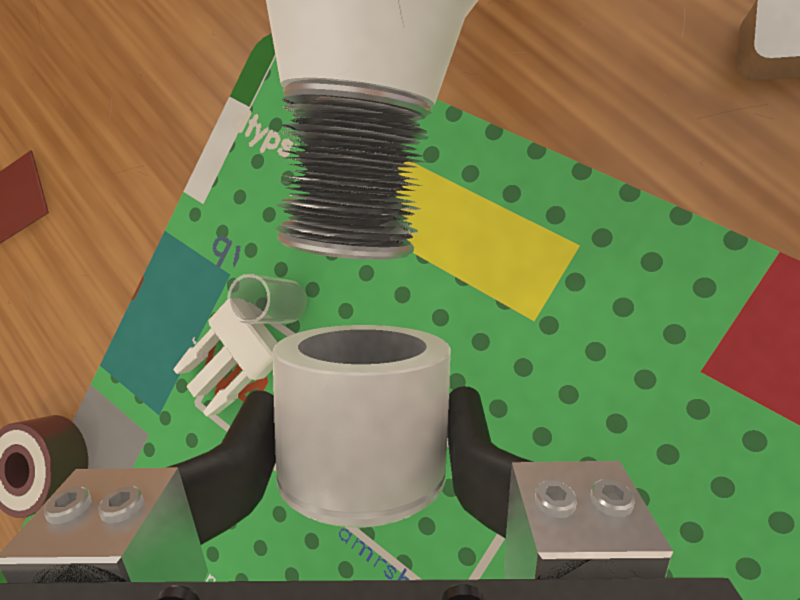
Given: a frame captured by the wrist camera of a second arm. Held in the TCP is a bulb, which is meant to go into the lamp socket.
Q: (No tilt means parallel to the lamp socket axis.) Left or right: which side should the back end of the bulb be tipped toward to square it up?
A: Left
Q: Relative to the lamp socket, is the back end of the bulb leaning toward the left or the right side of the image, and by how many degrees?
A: Toward the right side, 5 degrees
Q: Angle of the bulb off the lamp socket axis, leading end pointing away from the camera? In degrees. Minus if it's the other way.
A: 5
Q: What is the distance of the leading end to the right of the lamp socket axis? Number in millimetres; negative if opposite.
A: -3
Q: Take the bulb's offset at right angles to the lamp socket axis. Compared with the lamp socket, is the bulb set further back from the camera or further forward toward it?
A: Further forward
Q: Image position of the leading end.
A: (346, 246)
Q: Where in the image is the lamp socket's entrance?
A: (363, 344)
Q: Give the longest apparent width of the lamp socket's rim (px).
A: 129
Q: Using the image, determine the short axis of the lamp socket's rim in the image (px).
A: 35
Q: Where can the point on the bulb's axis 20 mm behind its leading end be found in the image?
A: (355, 133)
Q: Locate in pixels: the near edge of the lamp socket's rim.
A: (364, 364)
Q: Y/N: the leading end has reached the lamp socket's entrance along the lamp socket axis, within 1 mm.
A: no
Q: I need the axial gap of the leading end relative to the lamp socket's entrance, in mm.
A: 22
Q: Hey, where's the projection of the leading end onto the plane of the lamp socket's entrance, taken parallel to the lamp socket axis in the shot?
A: (346, 358)
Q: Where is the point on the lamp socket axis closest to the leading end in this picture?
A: (363, 244)
